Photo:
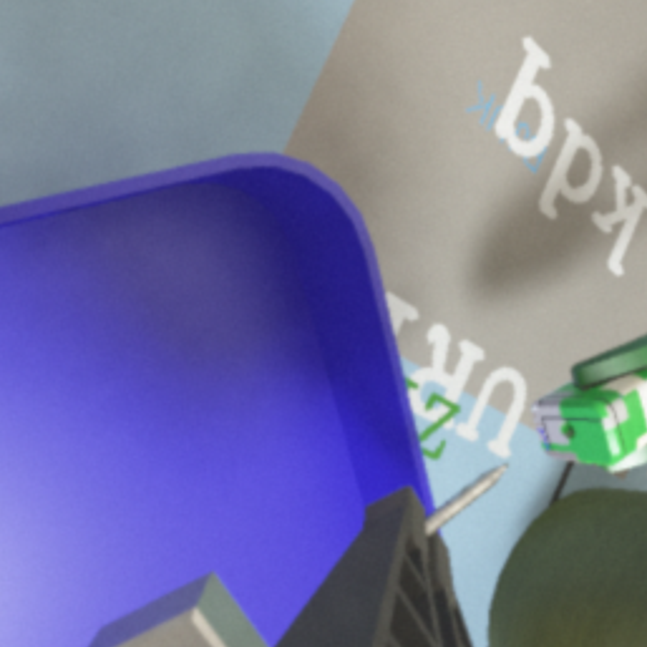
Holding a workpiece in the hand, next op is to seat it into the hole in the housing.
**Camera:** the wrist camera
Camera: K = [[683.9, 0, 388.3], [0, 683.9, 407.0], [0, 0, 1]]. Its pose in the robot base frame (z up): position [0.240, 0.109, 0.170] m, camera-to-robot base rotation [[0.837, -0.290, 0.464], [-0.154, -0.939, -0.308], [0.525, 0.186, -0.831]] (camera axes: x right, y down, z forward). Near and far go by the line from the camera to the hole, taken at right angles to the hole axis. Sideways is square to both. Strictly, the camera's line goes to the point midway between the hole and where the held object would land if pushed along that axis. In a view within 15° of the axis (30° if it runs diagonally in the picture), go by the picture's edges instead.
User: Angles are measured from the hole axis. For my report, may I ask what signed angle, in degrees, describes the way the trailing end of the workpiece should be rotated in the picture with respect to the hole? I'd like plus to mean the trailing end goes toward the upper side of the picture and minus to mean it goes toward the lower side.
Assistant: +6°
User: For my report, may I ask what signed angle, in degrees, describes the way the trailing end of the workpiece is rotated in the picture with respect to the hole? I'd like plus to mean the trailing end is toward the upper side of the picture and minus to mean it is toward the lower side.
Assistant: -6°
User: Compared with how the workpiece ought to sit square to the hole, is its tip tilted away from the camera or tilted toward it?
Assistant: Toward it
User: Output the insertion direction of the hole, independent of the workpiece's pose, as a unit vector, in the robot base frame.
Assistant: [0.99, 0.10, -0.06]
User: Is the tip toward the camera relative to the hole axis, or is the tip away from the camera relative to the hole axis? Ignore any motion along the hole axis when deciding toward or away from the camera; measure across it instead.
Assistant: away
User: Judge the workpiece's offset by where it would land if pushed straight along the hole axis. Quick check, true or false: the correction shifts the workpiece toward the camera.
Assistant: True
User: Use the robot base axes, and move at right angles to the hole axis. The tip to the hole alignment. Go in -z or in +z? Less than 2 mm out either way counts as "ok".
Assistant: +z
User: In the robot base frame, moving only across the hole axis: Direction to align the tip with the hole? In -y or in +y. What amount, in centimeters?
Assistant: +y, 0.2 cm
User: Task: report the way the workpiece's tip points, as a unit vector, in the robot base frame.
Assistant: [0.95, 0.31, 0.07]
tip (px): (508, 463)
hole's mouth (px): (567, 430)
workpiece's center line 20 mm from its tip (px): (438, 518)
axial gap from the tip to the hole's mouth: 1.5 cm
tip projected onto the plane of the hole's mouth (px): (554, 434)
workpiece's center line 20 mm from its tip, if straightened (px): (439, 505)
